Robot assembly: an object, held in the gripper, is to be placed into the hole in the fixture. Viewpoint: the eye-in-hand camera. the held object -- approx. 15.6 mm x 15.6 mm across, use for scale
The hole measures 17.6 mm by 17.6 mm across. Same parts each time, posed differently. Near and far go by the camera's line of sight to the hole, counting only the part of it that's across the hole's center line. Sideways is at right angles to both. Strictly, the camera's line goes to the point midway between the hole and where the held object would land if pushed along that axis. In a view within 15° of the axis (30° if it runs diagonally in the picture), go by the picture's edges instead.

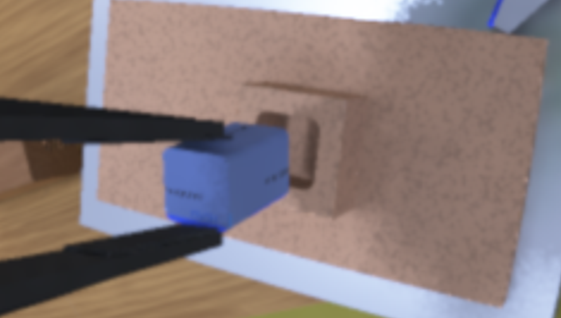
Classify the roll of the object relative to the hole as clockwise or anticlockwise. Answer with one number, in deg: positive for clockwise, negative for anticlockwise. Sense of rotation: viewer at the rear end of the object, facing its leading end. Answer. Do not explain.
-3
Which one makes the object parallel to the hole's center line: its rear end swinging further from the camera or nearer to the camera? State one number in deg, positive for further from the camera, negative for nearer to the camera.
-3
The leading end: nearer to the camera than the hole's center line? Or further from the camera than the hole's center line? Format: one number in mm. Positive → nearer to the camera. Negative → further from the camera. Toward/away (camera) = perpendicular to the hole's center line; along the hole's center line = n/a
2
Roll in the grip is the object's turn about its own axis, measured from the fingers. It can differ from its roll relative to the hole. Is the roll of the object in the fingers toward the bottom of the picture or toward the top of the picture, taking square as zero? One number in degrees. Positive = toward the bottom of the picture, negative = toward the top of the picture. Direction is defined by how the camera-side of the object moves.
6
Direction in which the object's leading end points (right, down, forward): [0.59, -0.21, 0.78]

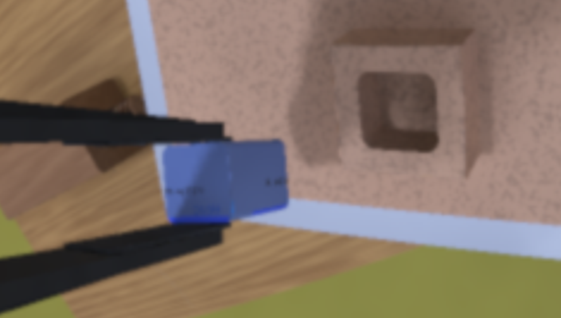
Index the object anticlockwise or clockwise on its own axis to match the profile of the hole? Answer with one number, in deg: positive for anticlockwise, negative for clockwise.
-8
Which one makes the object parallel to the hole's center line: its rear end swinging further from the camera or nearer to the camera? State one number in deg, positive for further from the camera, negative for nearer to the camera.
14
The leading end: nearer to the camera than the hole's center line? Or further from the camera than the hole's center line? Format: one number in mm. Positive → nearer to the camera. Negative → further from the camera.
-32
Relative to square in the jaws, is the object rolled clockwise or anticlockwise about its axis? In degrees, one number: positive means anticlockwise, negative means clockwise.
5
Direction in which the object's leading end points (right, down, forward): [0.57, 0.00, 0.82]

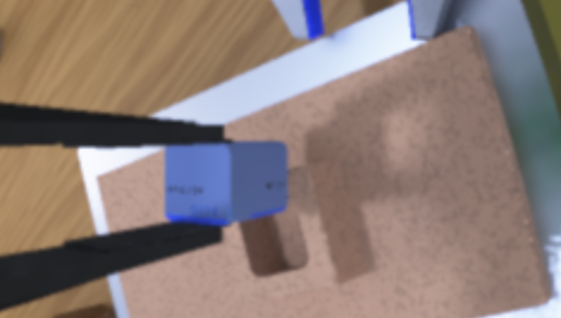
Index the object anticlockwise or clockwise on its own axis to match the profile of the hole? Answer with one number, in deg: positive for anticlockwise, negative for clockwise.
18
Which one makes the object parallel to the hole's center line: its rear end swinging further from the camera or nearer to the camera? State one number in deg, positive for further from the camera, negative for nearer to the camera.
7
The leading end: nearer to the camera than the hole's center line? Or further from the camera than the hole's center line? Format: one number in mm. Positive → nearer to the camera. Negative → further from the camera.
6
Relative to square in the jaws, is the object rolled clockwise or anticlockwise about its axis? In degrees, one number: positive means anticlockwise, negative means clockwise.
0
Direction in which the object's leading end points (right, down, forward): [0.57, 0.00, 0.82]

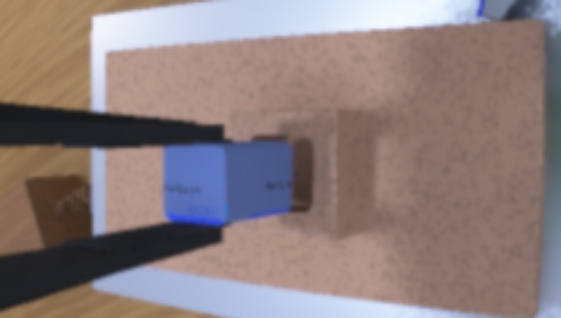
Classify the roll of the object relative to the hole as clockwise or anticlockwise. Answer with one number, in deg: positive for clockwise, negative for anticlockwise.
0
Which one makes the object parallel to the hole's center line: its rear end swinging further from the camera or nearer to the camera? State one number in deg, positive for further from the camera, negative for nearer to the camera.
0
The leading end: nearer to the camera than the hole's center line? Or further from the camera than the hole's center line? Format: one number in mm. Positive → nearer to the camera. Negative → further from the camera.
-1
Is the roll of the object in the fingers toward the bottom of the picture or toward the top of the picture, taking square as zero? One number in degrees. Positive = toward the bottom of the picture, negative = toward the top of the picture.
0
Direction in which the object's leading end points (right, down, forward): [0.64, 0.00, 0.77]

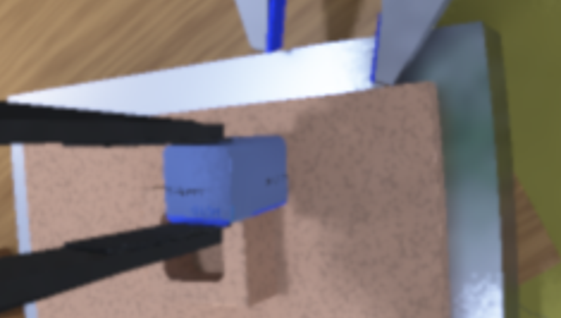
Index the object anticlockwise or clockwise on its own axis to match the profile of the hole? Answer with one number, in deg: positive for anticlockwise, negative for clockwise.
4
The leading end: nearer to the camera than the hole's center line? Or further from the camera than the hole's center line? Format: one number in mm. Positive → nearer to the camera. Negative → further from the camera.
22
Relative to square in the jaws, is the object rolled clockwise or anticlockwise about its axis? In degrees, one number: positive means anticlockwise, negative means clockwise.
1
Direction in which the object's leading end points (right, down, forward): [0.56, -0.06, 0.83]

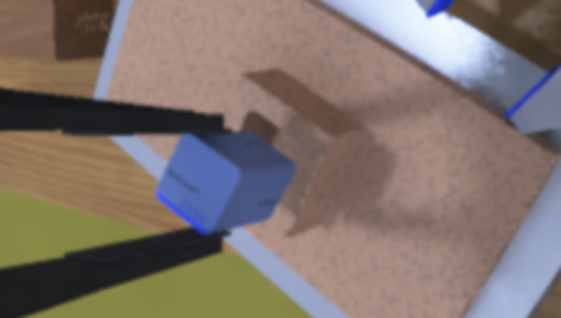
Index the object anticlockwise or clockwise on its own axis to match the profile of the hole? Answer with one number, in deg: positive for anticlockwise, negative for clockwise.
-1
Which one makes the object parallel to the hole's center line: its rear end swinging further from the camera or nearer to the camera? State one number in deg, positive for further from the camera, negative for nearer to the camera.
13
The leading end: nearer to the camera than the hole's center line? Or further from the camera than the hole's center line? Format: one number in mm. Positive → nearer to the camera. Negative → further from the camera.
4
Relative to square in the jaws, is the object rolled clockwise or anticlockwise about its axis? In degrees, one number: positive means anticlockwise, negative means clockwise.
-30
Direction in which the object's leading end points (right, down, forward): [0.57, 0.00, 0.82]
